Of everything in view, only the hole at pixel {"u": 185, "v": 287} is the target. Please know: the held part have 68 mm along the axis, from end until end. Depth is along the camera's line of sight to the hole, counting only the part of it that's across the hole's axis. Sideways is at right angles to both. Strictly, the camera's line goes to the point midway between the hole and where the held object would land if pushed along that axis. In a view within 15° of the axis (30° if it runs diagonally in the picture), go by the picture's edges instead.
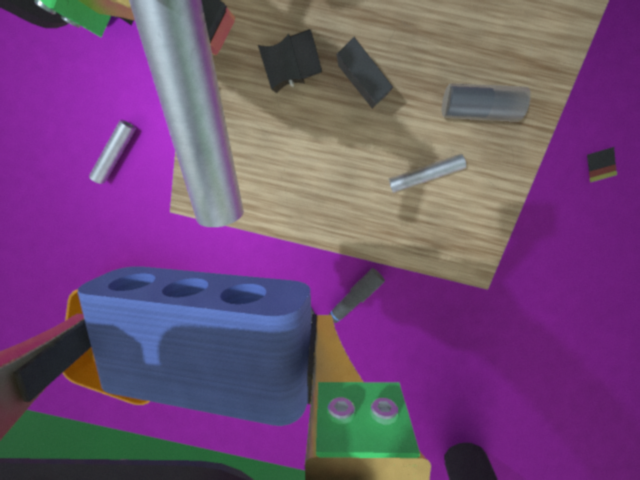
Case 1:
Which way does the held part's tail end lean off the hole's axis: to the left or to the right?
left
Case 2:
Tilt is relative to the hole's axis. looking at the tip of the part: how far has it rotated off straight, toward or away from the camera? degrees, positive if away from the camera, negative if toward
+17°
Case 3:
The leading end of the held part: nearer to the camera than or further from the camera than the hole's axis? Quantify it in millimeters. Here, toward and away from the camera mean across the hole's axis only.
8.2 mm nearer
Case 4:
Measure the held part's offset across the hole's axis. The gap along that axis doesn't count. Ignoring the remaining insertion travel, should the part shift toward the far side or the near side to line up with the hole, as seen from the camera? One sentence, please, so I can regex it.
It should shift toward the far side.
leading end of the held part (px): (220, 214)
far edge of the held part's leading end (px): (216, 204)
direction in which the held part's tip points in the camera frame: [0.04, 0.81, 0.58]
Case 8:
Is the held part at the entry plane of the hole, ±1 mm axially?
no
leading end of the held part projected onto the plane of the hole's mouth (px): (227, 290)
